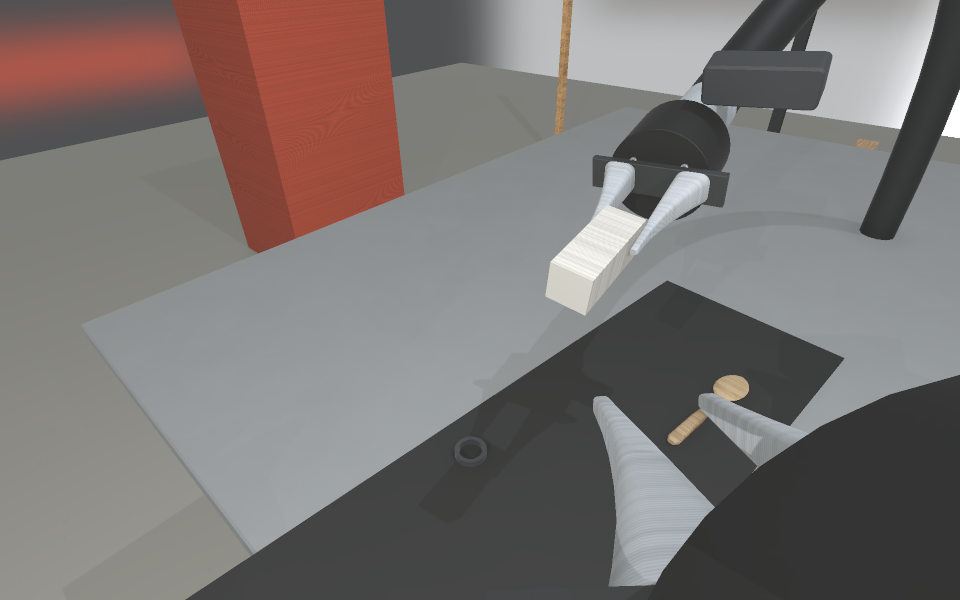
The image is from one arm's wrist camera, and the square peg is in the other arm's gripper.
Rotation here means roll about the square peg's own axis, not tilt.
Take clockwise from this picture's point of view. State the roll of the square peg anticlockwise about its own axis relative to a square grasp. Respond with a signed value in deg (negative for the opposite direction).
-10
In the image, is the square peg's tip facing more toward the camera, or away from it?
Toward
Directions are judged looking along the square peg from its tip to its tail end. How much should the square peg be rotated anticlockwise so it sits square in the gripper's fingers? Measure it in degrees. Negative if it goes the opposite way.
10
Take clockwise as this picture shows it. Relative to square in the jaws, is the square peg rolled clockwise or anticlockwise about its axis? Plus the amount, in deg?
Clockwise, 10°
